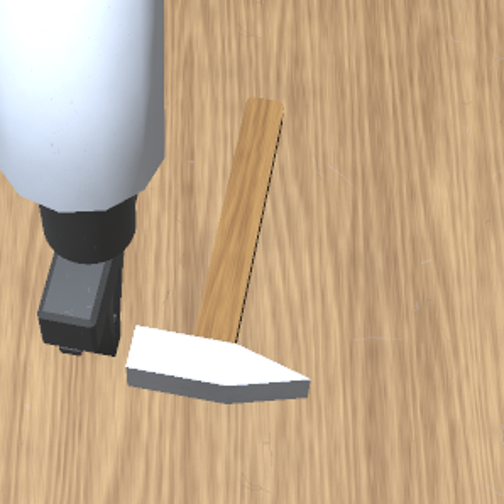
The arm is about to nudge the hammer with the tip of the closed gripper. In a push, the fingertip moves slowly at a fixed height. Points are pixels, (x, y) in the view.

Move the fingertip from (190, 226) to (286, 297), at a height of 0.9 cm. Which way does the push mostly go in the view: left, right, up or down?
right

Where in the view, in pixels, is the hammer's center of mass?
(206, 353)

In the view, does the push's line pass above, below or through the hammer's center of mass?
Above it

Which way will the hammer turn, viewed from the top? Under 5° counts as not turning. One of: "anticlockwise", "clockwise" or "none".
clockwise
